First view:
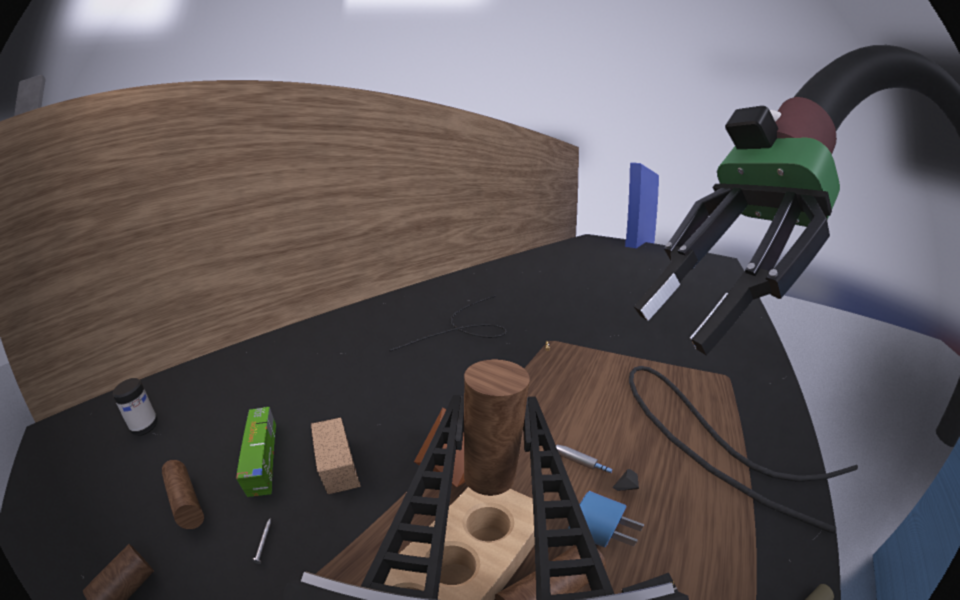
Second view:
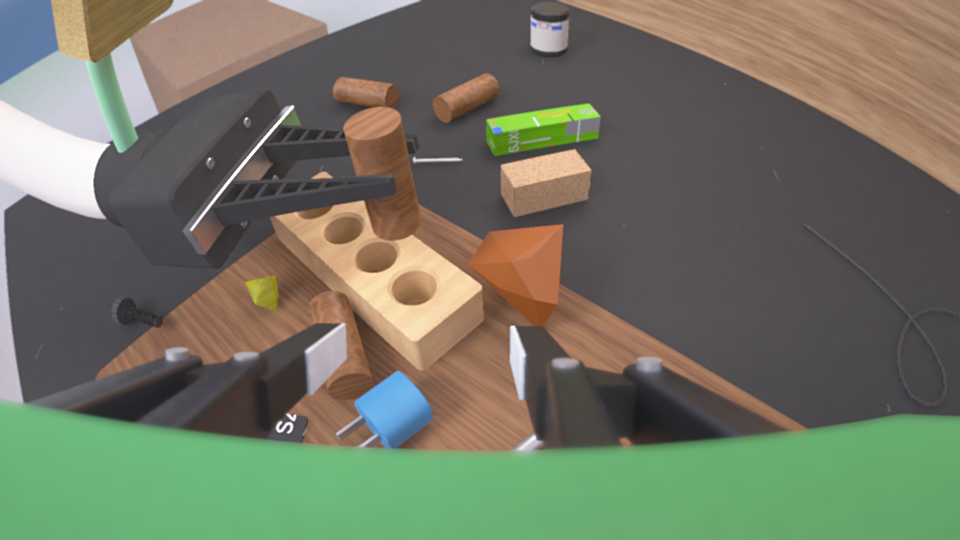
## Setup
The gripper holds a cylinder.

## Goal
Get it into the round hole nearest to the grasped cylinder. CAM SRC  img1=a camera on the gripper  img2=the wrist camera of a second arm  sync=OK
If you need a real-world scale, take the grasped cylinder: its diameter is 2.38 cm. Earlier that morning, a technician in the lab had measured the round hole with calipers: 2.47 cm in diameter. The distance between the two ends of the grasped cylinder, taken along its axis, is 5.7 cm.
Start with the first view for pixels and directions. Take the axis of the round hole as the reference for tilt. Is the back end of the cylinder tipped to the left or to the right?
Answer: right
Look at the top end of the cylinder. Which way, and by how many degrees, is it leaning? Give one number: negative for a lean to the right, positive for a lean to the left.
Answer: -2°
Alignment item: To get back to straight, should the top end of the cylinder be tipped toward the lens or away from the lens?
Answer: The top end should be tipped 2° away from the lens.
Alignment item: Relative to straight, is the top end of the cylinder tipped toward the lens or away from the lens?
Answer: The top end is tipped 2° toward the lens.
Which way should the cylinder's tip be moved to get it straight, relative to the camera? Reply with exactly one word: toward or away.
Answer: toward
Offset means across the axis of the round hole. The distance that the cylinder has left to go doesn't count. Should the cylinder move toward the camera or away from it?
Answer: away
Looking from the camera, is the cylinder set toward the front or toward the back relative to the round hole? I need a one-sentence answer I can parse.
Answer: It is set toward the front.
